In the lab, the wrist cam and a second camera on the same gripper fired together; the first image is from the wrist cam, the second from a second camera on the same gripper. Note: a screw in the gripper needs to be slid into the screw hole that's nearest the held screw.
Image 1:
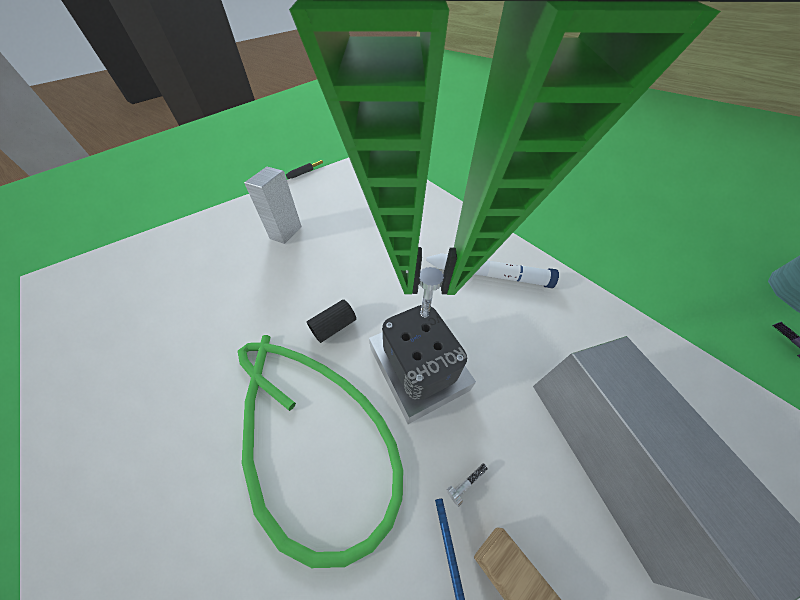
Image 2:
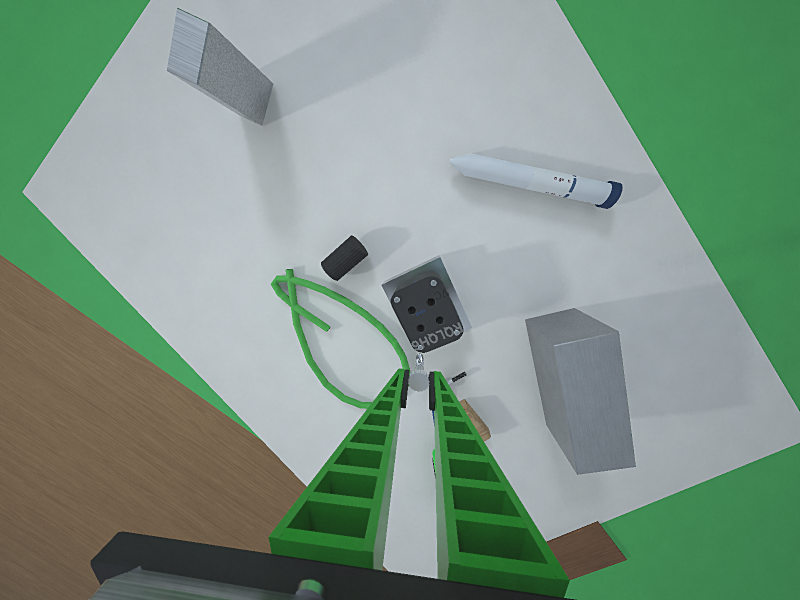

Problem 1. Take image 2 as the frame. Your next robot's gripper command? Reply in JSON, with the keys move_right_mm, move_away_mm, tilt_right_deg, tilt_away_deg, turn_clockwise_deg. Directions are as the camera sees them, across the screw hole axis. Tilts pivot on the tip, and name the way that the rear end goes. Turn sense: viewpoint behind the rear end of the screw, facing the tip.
{"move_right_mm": -0.1, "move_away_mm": 0.0, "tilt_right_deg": 0, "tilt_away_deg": 0, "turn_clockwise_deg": 0}
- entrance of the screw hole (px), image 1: [417, 355]
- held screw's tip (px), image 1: [424, 313]
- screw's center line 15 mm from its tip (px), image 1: [428, 293]
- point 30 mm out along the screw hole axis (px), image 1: [421, 328]
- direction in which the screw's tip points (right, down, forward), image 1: [0.00, 0.60, 0.80]
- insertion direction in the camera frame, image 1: [0.00, 0.60, 0.80]
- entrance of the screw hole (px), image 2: [420, 328]
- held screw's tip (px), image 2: [419, 356]
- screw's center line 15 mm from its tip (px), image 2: [419, 370]
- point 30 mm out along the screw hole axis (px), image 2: [420, 346]
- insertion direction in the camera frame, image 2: [0.11, -0.25, 0.96]
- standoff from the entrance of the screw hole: 43 mm
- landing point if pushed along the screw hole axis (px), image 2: [420, 328]
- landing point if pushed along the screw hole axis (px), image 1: [417, 355]
